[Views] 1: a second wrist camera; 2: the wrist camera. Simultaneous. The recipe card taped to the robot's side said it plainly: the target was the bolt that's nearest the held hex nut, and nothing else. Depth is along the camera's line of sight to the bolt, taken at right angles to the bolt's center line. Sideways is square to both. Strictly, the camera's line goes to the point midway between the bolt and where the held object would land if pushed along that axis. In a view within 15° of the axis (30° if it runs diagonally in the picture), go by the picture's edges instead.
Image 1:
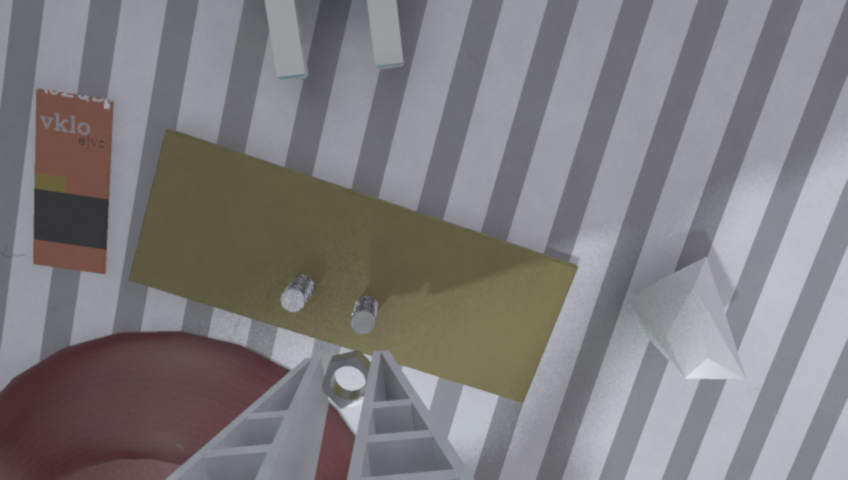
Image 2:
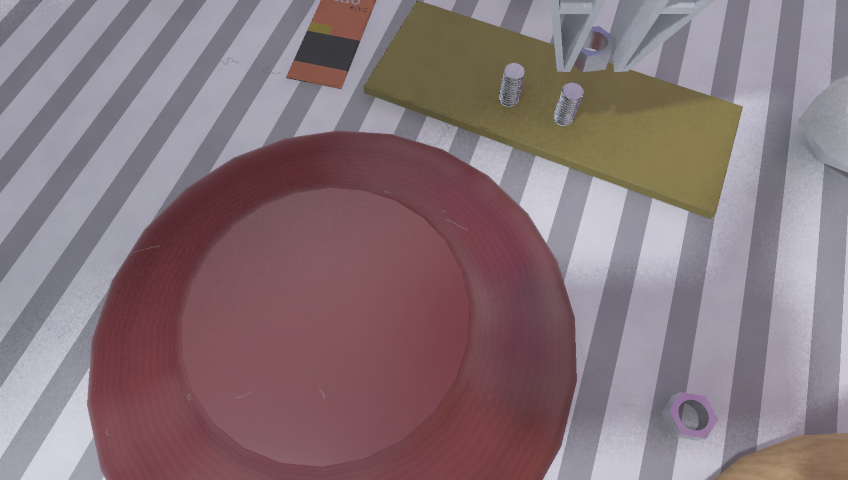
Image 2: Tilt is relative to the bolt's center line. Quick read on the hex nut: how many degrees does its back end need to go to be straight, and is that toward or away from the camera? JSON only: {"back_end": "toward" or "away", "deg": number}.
{"back_end": "toward", "deg": 4}

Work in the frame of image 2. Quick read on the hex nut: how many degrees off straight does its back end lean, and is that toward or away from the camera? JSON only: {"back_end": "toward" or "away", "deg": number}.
{"back_end": "away", "deg": 4}

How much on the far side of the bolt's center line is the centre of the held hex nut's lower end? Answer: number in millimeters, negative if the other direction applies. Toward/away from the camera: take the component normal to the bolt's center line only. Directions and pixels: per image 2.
-4.8

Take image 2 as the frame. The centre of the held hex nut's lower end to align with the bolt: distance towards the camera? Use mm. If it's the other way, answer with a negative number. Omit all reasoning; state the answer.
-4.8
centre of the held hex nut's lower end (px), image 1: [351, 374]
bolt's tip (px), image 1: [362, 322]
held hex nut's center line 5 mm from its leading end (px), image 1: [348, 383]
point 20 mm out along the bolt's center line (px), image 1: [353, 357]
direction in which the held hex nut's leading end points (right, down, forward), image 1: [0.01, -0.11, 0.99]
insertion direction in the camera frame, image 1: [-0.02, -0.20, 0.98]
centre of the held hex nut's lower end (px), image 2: [588, 57]
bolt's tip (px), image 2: [573, 90]
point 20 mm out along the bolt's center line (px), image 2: [593, 35]
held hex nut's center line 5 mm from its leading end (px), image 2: [593, 41]
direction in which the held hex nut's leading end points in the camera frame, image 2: [0.02, 0.50, 0.87]
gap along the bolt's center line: 17.6 mm
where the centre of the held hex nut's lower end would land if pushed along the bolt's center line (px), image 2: [570, 104]
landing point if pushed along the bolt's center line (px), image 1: [359, 342]
